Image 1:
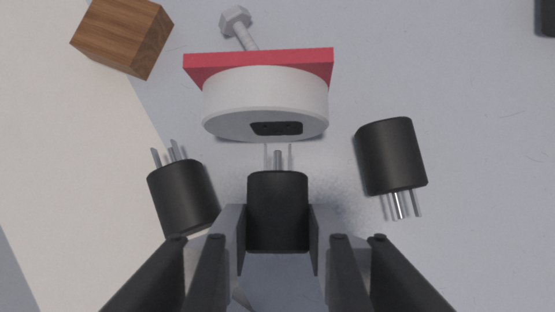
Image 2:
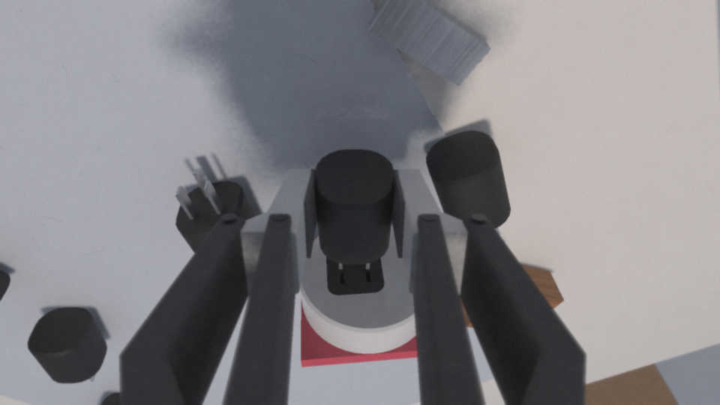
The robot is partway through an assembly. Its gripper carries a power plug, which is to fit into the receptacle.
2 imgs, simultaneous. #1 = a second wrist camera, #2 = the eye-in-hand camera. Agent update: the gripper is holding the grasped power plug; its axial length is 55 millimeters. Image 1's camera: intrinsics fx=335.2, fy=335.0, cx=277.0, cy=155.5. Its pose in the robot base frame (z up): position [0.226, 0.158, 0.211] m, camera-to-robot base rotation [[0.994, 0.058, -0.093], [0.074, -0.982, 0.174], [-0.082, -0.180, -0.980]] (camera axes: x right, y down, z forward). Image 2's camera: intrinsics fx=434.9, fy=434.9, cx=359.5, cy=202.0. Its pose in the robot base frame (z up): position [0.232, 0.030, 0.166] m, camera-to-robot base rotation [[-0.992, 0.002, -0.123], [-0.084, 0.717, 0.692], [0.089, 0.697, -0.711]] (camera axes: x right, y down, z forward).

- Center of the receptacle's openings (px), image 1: (277, 129)
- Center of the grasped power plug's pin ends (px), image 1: (277, 148)
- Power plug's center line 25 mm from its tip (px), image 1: (277, 194)
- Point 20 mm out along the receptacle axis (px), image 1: (277, 165)
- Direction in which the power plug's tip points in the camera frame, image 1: [0.00, -0.97, 0.26]
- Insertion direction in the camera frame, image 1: [0.00, -0.98, 0.18]
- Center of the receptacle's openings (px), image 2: (354, 268)
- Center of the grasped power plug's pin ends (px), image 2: (354, 254)
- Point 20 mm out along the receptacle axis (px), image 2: (354, 242)
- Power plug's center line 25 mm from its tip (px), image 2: (354, 222)
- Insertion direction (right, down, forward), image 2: [-0.01, 0.71, 0.70]
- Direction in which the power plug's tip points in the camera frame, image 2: [-0.01, 0.66, 0.75]
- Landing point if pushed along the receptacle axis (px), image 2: (354, 268)
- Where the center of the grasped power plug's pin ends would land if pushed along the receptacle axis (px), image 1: (277, 129)
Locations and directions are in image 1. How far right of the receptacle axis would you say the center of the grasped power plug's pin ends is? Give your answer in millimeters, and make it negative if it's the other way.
0.1
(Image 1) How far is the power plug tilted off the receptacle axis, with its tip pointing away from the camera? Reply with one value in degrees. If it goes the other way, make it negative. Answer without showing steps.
4
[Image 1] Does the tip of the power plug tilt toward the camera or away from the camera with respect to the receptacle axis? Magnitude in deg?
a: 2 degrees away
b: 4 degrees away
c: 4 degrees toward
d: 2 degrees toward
b
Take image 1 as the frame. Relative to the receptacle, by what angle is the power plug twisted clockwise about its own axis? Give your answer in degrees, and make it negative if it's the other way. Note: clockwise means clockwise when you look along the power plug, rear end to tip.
5
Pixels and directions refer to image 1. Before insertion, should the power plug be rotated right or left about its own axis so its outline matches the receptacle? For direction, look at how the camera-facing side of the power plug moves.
Left
